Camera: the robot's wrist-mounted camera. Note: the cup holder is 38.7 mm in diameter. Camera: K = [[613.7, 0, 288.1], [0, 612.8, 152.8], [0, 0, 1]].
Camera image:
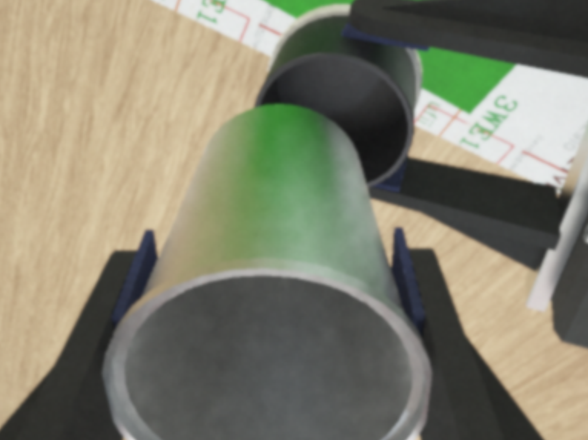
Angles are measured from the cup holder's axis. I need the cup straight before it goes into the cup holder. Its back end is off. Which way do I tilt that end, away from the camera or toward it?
Away from the camera.
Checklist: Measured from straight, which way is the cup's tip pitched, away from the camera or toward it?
The tip is pitched 8° away from the camera.
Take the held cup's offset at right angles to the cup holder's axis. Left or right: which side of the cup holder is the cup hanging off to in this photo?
left
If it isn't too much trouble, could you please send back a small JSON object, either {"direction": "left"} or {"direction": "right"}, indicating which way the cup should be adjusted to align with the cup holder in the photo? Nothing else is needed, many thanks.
{"direction": "right"}
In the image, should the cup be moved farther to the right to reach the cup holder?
Yes
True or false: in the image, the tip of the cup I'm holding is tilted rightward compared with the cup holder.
False
